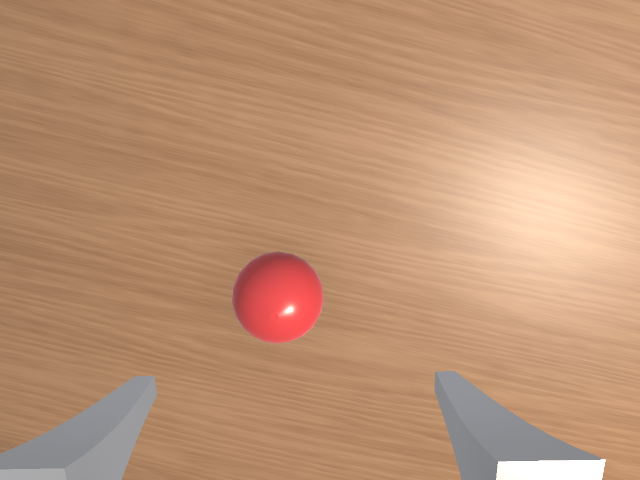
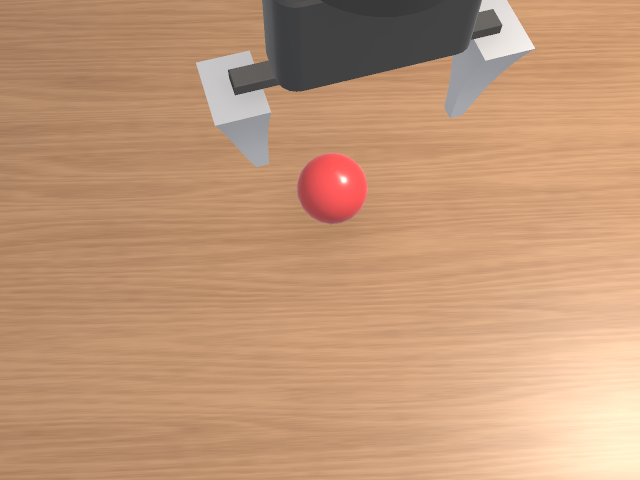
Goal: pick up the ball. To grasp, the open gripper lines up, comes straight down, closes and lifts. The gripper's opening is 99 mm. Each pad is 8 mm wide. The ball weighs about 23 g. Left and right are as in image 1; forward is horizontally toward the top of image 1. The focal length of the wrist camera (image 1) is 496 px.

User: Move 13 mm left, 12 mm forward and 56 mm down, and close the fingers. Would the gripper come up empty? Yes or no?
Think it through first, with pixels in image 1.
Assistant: Open fingertips: (162, 292) and (380, 288)
Their height above the table: 24 mm
Way in: clear.
The fingers overlap it by 18 mm from their tips.
Width at the pads: 40 mm
Once gripped, the pads press on it about 15° from head-on.
Weight: about 23 g
Center of mass: (278, 297), 5 mm horizontally from the middle of where it's gripped
The pads can hold that.
Answer: No

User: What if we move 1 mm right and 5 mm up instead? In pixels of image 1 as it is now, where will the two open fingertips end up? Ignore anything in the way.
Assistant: (153, 392) and (439, 388)

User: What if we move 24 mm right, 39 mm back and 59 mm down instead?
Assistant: (249, 384) and (450, 380)
